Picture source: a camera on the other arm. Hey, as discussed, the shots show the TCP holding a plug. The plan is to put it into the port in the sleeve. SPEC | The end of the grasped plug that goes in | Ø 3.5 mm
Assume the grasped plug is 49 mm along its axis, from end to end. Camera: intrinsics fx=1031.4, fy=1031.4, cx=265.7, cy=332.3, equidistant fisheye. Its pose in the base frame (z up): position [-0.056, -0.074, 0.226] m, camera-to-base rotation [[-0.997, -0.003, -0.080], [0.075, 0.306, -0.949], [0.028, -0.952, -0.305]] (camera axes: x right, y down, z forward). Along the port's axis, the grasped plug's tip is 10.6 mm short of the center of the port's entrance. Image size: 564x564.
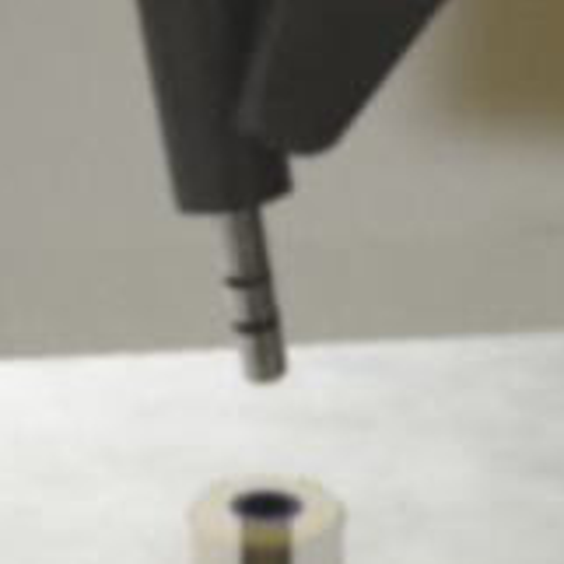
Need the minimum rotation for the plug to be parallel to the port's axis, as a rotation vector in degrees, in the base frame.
[3, -10, 0]

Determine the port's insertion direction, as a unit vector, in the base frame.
[-0.03, 0.00, -1.00]

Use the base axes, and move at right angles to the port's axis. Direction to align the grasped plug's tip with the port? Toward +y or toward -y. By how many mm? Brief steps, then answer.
Move to the right ≈ 0.0 mm, along [-1.00, 0.08, 0.03]
Move further from the camera ≈ 0.0 mm, along [-0.08, -1.00, 0.00]
y: 0.0 × 0.08 + 0.0 × -1.0 = 0.0 mm
Answer: 0.0 mm

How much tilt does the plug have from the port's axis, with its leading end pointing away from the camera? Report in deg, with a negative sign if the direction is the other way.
4

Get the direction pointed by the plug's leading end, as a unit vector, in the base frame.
[-0.19, -0.05, -0.98]

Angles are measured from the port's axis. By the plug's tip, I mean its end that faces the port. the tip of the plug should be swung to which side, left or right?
left
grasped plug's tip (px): (266, 378)
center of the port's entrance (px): (266, 505)
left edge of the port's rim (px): (239, 505)
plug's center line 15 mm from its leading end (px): (231, 183)
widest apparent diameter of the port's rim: 53 px
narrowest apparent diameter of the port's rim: 24 px
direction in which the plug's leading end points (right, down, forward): [0.16, 0.92, 0.36]
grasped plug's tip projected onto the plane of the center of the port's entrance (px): (266, 505)
